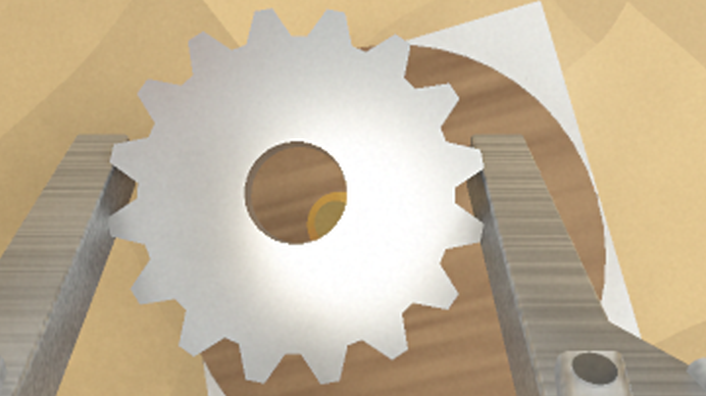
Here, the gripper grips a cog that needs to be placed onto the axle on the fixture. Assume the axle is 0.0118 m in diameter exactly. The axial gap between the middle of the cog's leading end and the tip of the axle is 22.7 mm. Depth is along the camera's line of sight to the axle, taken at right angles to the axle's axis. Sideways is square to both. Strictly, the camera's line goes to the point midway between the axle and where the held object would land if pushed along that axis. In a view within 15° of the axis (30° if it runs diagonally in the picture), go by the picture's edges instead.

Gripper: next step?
Tilt the cog's tail end 17° to the far side, pivoting on its leading end. Then slide it straight on.
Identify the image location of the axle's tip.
[335, 221]
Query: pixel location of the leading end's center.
[299, 195]
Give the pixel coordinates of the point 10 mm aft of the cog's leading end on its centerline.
[296, 192]
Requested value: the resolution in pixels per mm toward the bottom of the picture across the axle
5.6
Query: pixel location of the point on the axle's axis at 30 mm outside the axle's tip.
[280, 193]
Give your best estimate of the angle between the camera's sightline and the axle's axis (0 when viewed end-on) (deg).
18°
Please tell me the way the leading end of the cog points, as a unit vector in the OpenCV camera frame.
[0.00, 0.08, 1.00]
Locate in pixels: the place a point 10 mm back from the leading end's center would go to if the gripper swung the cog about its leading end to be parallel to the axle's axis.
[278, 183]
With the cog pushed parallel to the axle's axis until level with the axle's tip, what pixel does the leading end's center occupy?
[337, 216]
